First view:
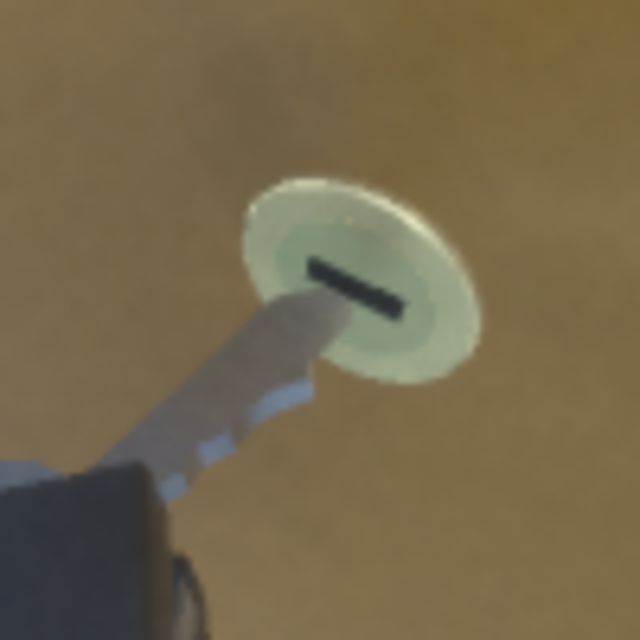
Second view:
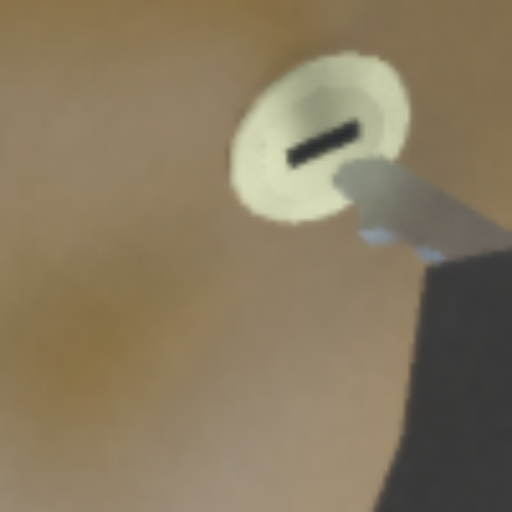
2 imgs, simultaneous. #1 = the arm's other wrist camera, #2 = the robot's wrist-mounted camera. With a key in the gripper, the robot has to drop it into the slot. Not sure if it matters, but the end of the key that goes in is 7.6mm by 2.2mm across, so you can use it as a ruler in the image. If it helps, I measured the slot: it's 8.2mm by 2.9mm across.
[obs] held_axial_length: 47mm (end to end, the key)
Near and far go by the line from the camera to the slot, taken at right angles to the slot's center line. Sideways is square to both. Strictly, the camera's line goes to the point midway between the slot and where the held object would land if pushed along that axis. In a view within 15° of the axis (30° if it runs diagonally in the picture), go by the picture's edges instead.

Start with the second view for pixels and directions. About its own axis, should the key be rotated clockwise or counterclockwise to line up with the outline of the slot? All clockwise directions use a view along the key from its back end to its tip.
clockwise
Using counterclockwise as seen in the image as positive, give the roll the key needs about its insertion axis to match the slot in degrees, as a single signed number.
-18
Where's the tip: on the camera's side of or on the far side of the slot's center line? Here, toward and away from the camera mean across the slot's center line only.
far side
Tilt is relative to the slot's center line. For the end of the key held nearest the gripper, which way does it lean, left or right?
right
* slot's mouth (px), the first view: (355, 288)
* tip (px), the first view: (339, 302)
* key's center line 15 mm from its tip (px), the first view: (201, 435)
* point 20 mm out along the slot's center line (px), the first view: (225, 478)
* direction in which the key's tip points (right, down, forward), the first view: [0.72, -0.62, 0.31]
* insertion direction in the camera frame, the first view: [0.56, -0.66, 0.50]
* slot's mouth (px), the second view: (324, 143)
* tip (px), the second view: (341, 176)
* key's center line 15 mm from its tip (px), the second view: (441, 240)
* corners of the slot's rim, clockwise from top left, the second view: (284, 149), (358, 117), (361, 138), (289, 170)
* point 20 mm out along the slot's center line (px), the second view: (423, 269)
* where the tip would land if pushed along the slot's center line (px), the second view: (326, 157)
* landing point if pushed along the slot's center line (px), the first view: (359, 273)
